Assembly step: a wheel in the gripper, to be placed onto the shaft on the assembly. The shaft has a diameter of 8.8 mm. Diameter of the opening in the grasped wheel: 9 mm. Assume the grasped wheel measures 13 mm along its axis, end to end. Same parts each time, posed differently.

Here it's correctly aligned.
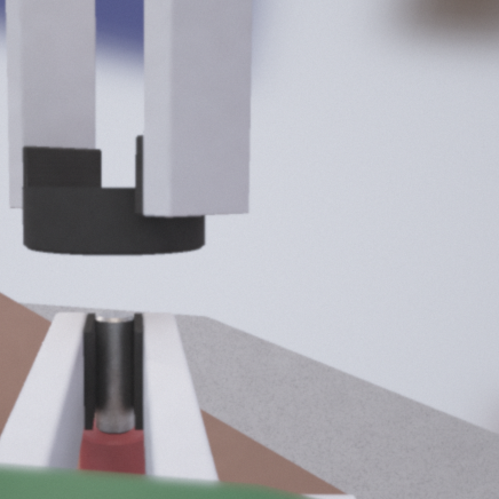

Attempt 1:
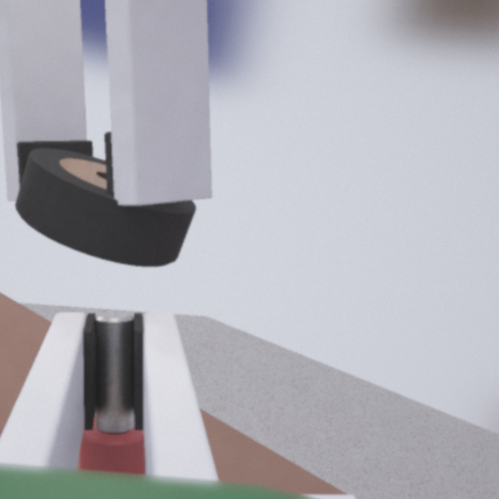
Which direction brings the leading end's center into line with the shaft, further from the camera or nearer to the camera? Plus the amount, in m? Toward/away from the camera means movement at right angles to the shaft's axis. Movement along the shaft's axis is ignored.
0.0094 m nearer

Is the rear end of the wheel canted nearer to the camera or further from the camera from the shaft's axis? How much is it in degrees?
13° nearer

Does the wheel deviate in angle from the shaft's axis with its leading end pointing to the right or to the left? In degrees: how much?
18° left

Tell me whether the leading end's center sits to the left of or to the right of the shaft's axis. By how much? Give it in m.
0.0040 m left

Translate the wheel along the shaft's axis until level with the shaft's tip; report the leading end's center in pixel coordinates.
x=97, y=307

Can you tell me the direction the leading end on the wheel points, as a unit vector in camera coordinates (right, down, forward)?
[-0.32, 0.90, 0.29]

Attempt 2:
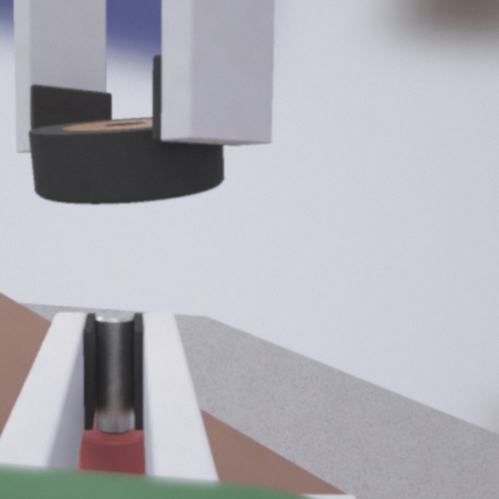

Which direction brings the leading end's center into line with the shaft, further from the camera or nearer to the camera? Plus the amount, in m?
0.0046 m further

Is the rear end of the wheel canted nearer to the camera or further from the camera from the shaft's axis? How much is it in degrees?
9° nearer

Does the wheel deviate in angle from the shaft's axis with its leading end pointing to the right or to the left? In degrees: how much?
4° right

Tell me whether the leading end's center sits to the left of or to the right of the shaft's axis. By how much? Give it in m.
0.0033 m right

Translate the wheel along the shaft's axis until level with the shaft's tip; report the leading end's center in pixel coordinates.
x=129, y=319

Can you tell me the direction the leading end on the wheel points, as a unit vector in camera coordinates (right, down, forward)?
[0.07, 0.97, 0.25]

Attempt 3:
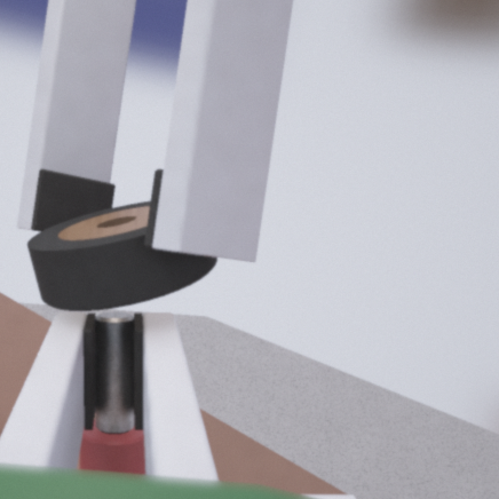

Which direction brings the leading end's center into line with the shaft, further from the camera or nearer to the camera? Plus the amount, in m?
0.0003 m nearer

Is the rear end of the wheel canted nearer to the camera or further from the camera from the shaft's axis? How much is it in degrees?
8° nearer

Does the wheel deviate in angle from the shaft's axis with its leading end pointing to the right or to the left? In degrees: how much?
13° right

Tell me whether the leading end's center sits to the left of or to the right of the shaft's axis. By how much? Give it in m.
0.0034 m right

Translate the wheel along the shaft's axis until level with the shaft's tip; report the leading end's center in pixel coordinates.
x=129, y=314

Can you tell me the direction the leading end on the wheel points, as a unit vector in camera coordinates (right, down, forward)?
[0.22, 0.95, 0.22]

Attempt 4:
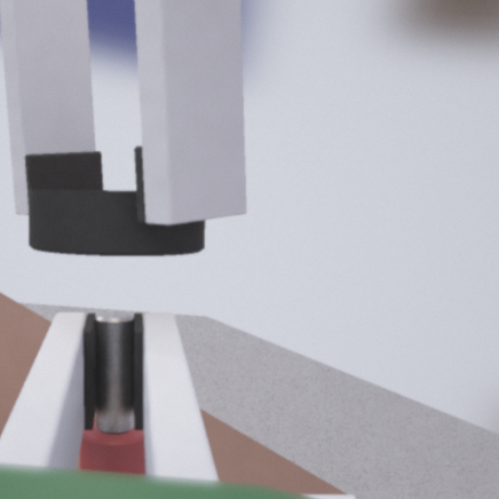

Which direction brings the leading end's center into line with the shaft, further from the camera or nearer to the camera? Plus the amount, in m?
0.0048 m nearer

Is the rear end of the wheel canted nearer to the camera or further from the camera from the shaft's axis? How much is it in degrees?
1° further

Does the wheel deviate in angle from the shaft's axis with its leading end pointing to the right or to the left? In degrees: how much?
1° left

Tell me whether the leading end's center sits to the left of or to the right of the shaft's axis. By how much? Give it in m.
0.0005 m right

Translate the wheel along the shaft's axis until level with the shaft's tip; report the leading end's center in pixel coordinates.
x=116, y=310

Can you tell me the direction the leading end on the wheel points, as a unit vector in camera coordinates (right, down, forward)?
[-0.02, 1.00, 0.08]

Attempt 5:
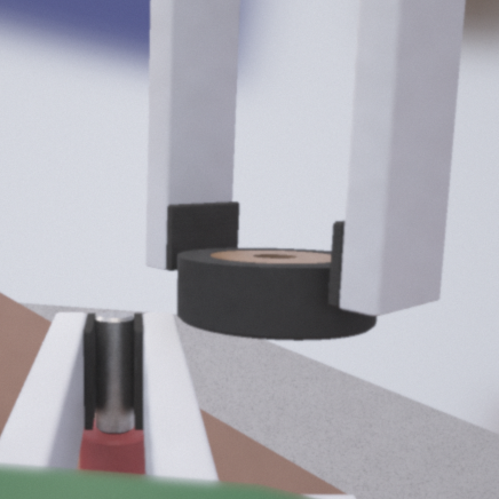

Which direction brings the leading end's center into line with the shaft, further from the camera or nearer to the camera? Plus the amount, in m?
0.0075 m further

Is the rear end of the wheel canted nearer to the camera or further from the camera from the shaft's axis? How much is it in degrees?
0°

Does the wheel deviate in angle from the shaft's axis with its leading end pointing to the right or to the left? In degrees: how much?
0°

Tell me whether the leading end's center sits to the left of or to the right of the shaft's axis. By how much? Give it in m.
0.0341 m right

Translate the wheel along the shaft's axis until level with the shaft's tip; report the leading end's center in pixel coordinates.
x=273, y=325

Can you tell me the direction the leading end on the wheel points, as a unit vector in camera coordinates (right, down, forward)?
[0.00, 1.00, 0.09]

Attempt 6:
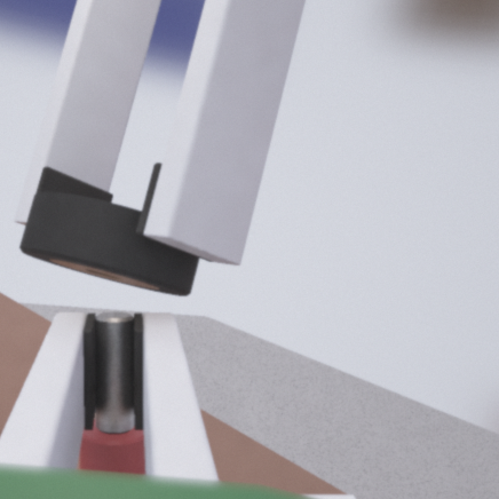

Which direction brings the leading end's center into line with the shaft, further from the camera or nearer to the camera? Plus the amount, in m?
0.0028 m nearer

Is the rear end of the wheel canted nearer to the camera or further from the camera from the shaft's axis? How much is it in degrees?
11° further

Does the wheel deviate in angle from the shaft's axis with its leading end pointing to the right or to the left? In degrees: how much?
15° left

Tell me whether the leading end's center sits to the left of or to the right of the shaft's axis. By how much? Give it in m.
0.0023 m left

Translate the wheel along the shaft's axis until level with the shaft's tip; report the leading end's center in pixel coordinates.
x=104, y=312

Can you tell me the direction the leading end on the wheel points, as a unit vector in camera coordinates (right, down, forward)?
[-0.26, 0.96, -0.11]

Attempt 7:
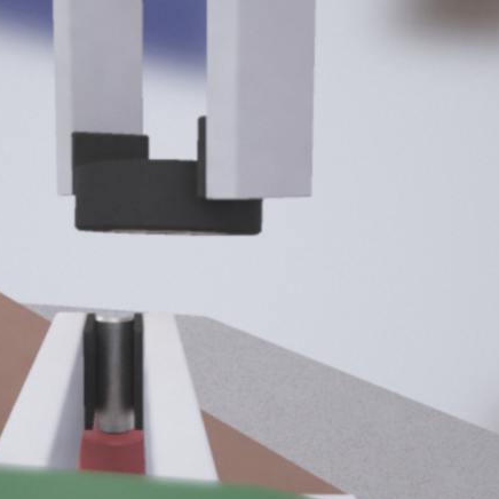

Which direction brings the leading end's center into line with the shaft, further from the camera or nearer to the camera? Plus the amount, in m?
0.0036 m further

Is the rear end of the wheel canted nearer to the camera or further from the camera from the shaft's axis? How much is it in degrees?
6° further

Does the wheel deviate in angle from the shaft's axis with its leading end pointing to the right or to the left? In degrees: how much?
1° left

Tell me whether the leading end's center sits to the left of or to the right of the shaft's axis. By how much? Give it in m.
0.0115 m right

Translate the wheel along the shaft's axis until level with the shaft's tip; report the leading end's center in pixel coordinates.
x=166, y=318

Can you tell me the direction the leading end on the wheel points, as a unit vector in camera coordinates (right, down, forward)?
[-0.03, 1.00, 0.00]
